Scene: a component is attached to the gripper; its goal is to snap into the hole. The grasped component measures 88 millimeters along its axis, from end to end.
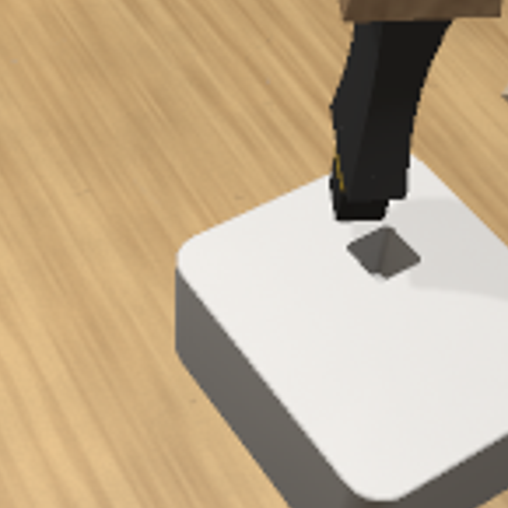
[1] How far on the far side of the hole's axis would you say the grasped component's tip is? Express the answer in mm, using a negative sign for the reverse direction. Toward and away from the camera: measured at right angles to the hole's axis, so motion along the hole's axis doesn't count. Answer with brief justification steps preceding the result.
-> Bottom at x=356, y=201, hole at x=383, y=253
Gap along the axis ≈ 6.2 mm
Pushed straight in, it lands at x=352, y=223
Its miss has a component of 22.9 px farther from the camera
Scale that way ≈ 3.91 px/mm
Offset = 22.9 / 3.91 = 5.9 mm
Answer: 5.9
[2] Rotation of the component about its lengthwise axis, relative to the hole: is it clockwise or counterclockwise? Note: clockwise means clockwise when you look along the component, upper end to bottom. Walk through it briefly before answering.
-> Across its bottom, its midline runs from x=332, y=203 to x=380, y=200
Matched to the hole, that would run from x=337, y=211 to x=375, y=192
So it's rolled about 28° clockwise
Answer: clockwise
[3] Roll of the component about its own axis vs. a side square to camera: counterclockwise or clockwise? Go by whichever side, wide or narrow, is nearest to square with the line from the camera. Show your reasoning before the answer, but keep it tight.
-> Across its bottom, its midline runs from x=332, y=203 to x=380, y=200
Square to the camera, that would run from x=333, y=197 to x=380, y=206
So it's rolled about 18° counterclockwise
Answer: counterclockwise
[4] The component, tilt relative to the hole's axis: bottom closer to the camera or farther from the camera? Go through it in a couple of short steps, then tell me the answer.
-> If it were straight, the component would be seen about 43° from end-on
It's seen about 38° from end-on
Its upper end leans 43 - 38 = 5° closer to the camera, so its bottom points farther from the camera
Answer: farther
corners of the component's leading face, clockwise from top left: x=329, y=184, x=376, y=181, x=384, y=219, x=336, y=222
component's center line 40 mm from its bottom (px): x=388, y=50
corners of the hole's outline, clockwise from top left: x=343, y=245, x=388, y=223, x=424, y=260, x=378, y=284
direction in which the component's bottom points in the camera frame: [-0.04, 0.54, 0.84]
